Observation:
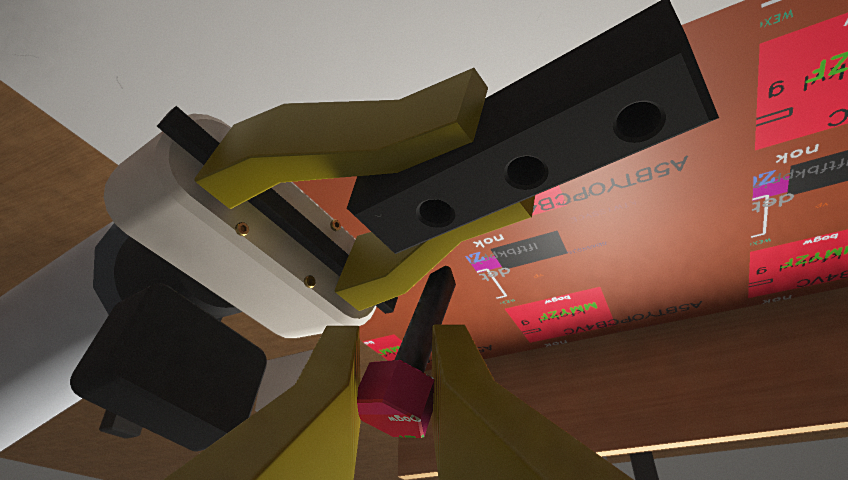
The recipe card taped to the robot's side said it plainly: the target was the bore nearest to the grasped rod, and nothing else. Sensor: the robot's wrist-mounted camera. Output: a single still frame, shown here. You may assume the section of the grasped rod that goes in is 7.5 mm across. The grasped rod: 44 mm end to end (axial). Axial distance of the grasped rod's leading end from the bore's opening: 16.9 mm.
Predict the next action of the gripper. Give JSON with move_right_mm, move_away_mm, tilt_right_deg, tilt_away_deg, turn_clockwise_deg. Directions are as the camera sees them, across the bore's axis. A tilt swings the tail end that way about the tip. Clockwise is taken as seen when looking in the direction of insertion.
{"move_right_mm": -5.4, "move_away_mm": -3.3, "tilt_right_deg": 11, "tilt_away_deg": -1, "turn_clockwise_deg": 0}
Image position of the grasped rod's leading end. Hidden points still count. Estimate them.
[447, 268]
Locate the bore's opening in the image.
[435, 213]
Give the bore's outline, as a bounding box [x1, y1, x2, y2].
[418, 201, 452, 225]
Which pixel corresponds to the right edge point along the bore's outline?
[452, 216]
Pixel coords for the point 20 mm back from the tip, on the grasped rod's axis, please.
[423, 328]
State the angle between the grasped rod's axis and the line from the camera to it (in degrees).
52
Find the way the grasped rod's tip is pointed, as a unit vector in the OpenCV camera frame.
[0.32, -0.70, 0.64]
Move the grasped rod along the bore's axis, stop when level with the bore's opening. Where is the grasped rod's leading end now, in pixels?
[452, 224]
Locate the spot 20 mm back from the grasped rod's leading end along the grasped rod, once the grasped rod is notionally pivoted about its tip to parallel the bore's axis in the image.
[439, 331]
